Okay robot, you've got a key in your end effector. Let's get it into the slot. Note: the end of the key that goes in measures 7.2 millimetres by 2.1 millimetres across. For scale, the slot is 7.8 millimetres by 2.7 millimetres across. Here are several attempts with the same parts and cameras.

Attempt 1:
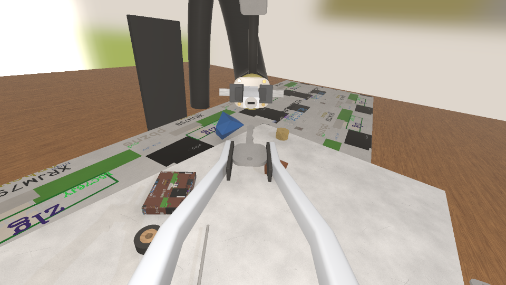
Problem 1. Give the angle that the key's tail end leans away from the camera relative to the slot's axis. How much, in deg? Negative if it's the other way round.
0
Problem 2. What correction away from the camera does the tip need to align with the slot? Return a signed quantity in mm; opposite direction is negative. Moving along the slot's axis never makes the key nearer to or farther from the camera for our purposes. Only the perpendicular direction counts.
-11.1
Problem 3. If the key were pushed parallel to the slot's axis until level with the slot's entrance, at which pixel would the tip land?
[250, 112]
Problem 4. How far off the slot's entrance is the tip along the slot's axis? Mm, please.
Can't tell exactly at this size: probably 25 to 47 mm. A closer look would help.

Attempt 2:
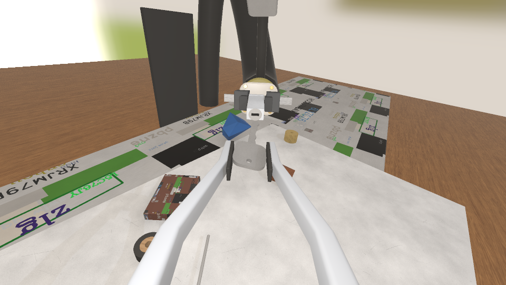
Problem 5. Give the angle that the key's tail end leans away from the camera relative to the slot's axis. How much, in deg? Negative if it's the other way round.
5
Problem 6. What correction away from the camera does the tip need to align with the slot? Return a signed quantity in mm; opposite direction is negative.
-1.9
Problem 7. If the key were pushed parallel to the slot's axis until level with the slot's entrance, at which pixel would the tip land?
[256, 116]
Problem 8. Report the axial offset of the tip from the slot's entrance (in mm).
11.6
